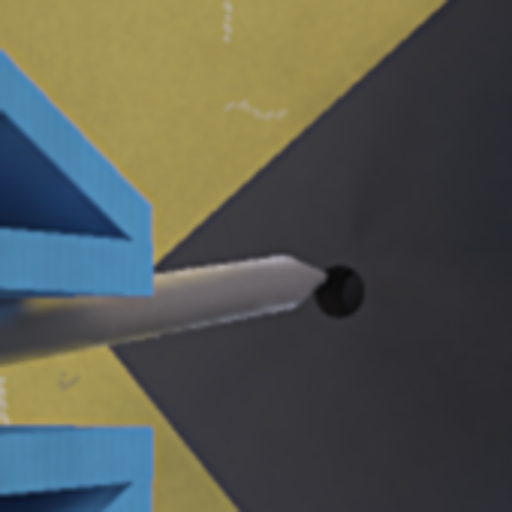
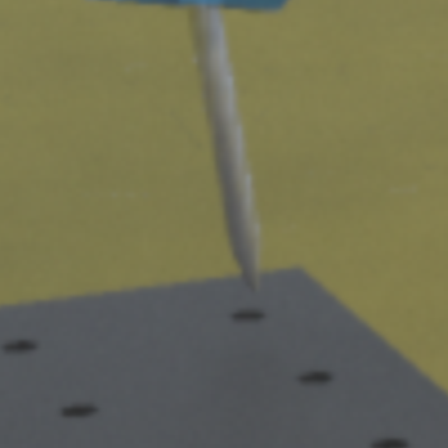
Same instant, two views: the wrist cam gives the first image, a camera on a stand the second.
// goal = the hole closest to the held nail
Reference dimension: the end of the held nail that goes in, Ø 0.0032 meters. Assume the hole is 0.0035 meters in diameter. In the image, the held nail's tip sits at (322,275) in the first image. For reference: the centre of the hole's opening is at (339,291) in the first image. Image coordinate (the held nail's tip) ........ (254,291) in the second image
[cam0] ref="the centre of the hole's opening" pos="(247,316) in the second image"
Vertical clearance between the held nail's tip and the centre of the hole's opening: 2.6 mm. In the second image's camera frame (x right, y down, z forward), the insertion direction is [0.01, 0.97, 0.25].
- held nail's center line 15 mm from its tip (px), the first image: (188,299)
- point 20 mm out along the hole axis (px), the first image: (159,276)
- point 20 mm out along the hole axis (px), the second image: (237,120)
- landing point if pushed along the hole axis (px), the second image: (255,317)
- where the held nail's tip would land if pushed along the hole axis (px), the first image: (342,277)
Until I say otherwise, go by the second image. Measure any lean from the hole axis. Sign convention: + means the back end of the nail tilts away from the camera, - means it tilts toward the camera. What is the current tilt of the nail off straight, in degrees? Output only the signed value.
+4
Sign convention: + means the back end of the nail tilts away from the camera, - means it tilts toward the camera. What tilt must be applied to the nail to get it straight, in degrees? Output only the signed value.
-4
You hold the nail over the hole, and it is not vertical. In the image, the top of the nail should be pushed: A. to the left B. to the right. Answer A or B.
B
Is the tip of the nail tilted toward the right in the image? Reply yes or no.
yes
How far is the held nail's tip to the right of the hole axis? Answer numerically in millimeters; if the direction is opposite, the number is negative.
1
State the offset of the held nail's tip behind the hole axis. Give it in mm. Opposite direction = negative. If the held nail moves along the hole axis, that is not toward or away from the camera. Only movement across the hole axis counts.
-1
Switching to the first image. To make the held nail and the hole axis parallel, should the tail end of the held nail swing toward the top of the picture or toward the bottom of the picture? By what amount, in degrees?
8 degrees up
